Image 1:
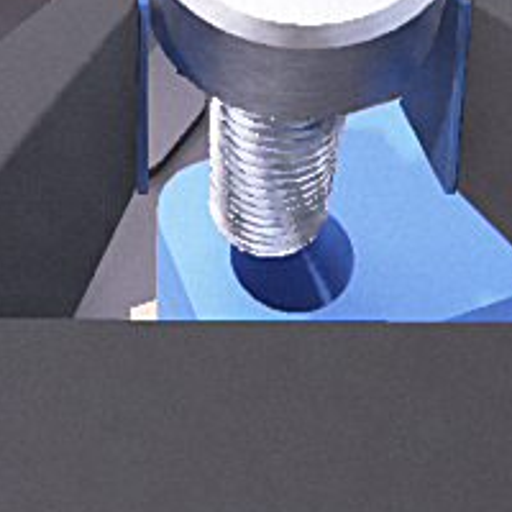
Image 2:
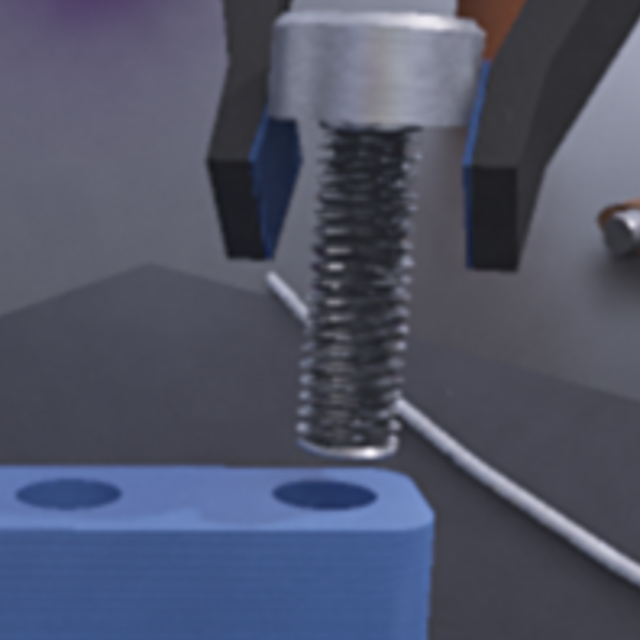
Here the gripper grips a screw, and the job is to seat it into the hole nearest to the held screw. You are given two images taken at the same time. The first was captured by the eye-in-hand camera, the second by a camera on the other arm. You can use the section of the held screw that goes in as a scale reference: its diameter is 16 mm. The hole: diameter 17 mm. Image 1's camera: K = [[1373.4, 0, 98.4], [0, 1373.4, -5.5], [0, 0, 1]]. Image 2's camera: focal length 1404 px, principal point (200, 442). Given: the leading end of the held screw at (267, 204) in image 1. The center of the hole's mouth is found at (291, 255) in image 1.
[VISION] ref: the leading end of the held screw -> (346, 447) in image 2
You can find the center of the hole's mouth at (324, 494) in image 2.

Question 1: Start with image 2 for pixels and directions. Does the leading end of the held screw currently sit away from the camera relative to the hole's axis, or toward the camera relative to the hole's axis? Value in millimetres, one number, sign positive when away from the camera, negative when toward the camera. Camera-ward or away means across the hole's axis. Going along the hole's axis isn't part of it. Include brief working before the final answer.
Image 2: leading end at (346, 447), hole at (324, 494)
Image 1: leading end at (267, 204), hole at (291, 255)
Let g be the gap along the axis, d the offset away from image 2's camera, and s the offset to the right in image 2
s ≈ 3.1 mm
In image 2 it looks 7.5 mm out along the axis: 0.96 g + 0.29 d = 7.5
In image 1 it looks 5.8 mm out along the axis: 0.44 g - 0.81 d - 0.39 s = 5.8
Solving: g = 9.0 mm, d = -3.8 mm
Answer: -3.8
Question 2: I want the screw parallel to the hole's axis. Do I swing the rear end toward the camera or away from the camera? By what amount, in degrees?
toward, 1°
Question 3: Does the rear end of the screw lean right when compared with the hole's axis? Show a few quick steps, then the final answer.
Leading end at (346, 447)
50 mm back along its center line: (371, 119)
If it were straight, that would be at (361, 119)
The difference has a component of 9.7 px right
At about 6.84 px/mm, that's 9.7 / 6.84 = 1.4 mm
Its rear end leans asin(1.4 / 50) = 2° that way, so its leading end points left
Answer: yes
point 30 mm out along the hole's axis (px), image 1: (313, 146)
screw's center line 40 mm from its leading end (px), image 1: (285, 42)
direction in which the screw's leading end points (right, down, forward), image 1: [0.05, 0.57, 0.82]
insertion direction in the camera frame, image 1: [0.03, 0.59, 0.81]
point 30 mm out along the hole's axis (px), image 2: (332, 309)
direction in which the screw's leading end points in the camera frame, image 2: [-0.05, 0.97, 0.25]
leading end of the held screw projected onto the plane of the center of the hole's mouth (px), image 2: (344, 502)
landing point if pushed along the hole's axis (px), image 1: (262, 234)
